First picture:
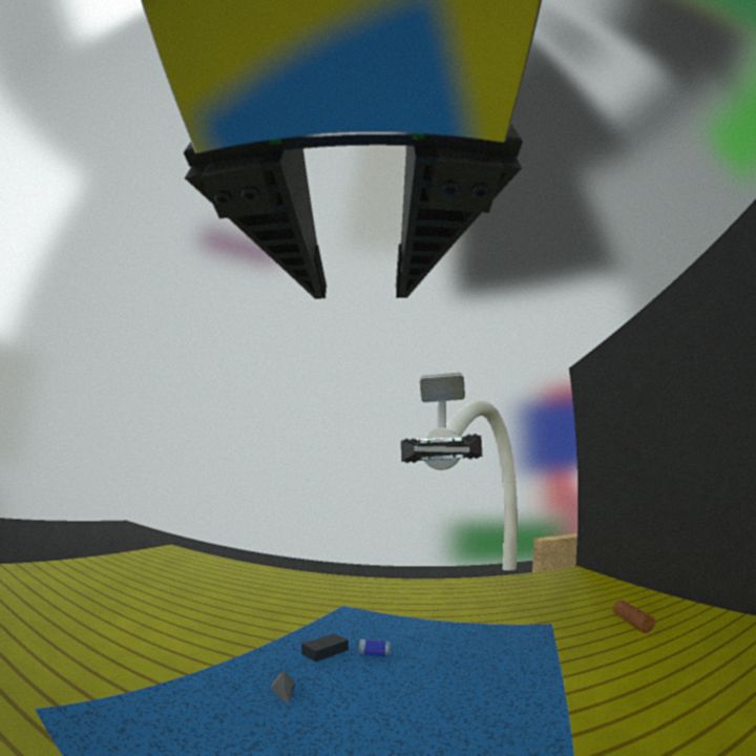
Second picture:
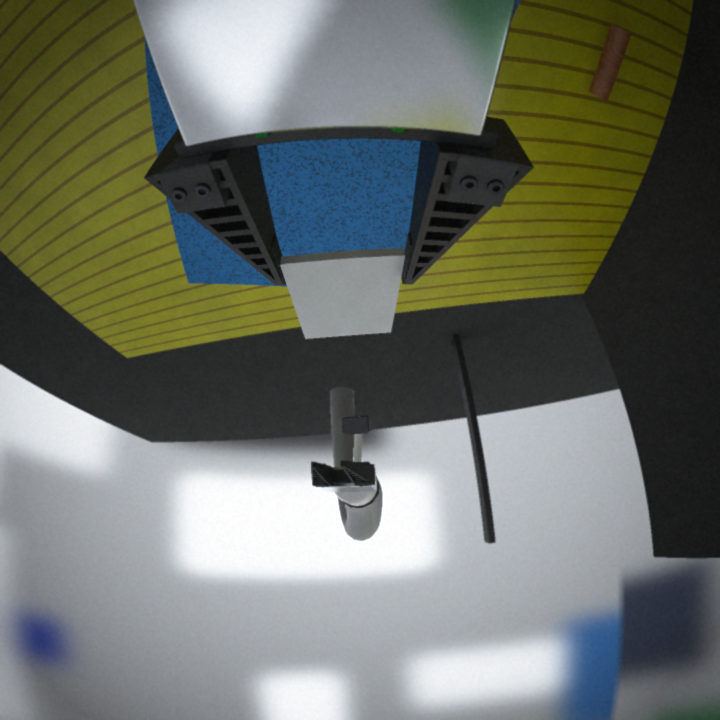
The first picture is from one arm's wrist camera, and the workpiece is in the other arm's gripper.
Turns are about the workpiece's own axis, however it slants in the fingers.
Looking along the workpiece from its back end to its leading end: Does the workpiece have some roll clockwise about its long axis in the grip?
no
